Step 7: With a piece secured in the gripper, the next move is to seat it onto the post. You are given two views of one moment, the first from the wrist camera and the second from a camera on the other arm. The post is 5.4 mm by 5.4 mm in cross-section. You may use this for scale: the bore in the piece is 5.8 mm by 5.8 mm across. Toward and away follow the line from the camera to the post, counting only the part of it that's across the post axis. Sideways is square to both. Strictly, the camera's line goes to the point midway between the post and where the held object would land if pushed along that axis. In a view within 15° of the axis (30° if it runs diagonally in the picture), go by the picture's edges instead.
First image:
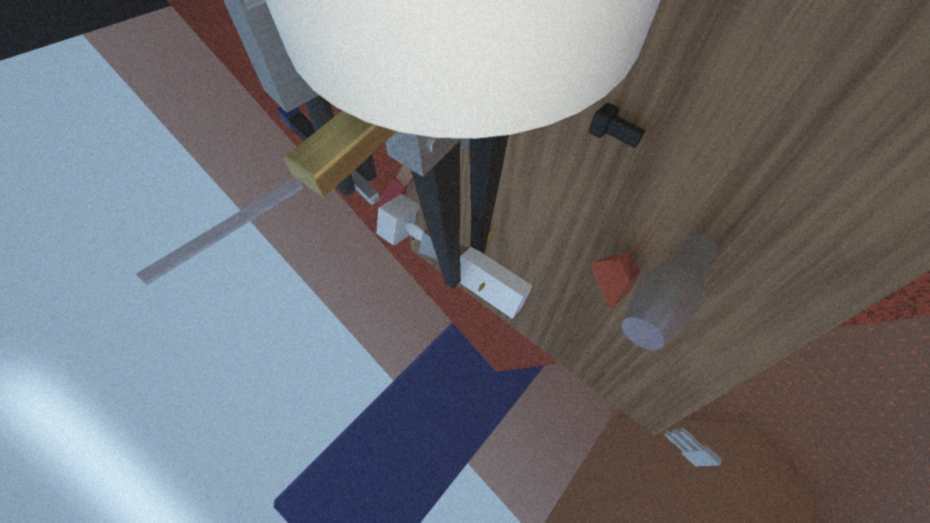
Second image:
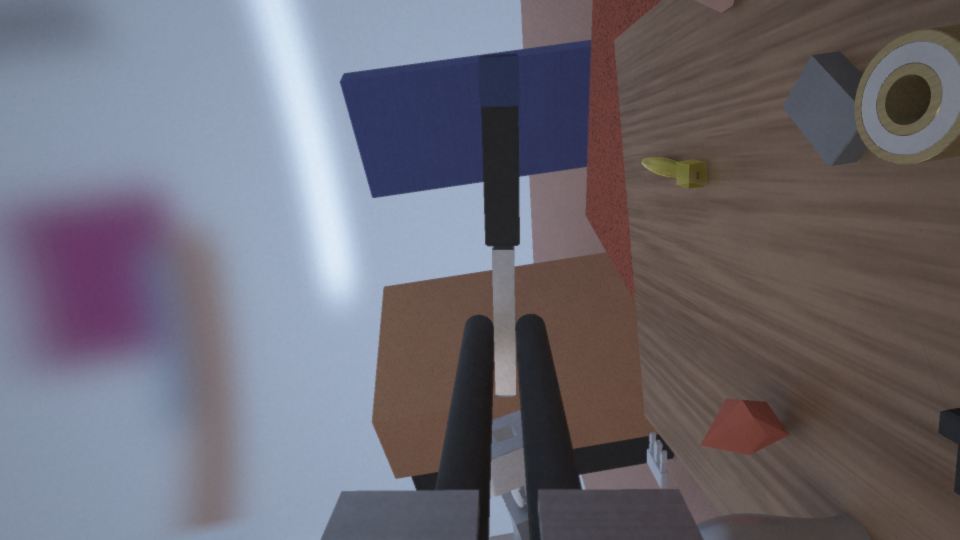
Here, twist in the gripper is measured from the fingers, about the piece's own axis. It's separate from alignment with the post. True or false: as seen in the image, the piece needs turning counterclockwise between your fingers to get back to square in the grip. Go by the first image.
True
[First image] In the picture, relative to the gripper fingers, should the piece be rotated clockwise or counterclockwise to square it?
It should be rotated counterclockwise.
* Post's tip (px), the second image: [506, 393]
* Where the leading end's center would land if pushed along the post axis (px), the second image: [503, 395]
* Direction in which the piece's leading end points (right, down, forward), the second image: [-0.21, -0.95, -0.23]
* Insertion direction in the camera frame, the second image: [-0.03, -0.97, -0.25]
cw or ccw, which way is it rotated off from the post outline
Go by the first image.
cw
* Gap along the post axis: 11.4 mm
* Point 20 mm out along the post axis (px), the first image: [401, 225]
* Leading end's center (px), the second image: [504, 433]
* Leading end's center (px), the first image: [389, 213]
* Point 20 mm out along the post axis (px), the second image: [507, 457]
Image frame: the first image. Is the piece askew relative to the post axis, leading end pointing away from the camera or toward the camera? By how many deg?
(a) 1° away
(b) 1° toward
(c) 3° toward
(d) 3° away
c
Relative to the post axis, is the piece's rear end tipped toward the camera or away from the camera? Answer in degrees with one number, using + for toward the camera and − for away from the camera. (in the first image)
-3
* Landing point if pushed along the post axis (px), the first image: [374, 199]
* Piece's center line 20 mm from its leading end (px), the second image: [518, 494]
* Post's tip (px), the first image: [376, 200]
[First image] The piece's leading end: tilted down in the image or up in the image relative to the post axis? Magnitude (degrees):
10° down
